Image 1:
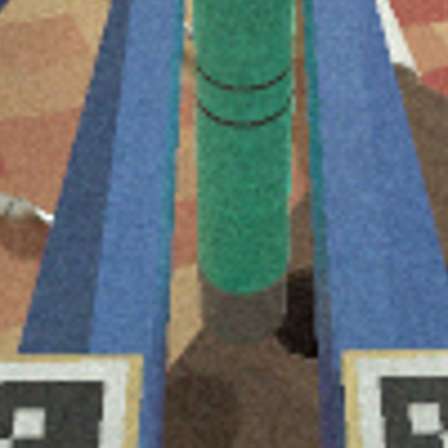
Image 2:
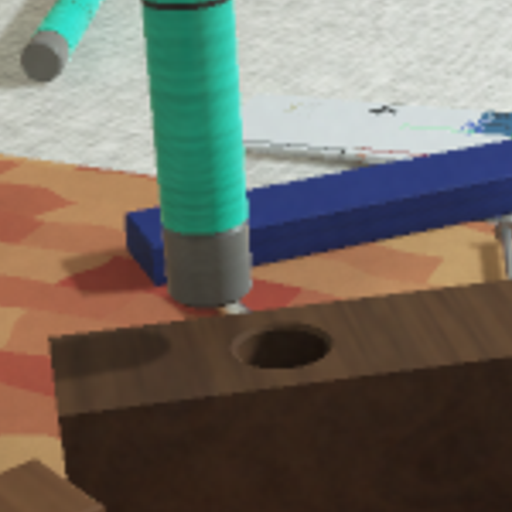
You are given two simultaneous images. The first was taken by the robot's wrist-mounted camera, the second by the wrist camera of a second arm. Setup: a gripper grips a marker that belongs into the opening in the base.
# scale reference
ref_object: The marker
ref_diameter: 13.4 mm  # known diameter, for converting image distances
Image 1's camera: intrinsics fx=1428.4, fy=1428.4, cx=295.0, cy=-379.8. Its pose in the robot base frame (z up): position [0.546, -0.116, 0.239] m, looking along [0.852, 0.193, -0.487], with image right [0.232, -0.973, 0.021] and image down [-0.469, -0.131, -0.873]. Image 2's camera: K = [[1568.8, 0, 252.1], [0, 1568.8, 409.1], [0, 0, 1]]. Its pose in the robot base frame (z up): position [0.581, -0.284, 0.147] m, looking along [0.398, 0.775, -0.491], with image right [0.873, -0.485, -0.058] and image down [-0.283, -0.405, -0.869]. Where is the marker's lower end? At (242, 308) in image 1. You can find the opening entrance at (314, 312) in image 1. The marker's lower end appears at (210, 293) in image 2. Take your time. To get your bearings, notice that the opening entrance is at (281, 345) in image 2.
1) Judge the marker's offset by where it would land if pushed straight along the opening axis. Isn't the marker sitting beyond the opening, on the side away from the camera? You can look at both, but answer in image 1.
No
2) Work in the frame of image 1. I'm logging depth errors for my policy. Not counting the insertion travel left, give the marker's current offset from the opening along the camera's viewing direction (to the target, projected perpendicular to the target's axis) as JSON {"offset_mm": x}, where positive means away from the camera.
{"offset_mm": -5}
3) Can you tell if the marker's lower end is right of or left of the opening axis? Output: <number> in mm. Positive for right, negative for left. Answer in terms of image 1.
-11
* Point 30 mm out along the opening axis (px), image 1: (320, 182)
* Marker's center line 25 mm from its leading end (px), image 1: (243, 197)
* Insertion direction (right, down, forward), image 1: [-0.02, 0.87, 0.49]
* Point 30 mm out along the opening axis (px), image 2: (271, 165)
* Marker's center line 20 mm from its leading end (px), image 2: (200, 174)
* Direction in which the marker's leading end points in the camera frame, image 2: [0.06, 0.87, 0.49]
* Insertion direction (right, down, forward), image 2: [0.06, 0.87, 0.49]
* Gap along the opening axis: 7 mm
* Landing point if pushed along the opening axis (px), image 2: (213, 333)
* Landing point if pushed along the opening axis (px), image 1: (242, 338)
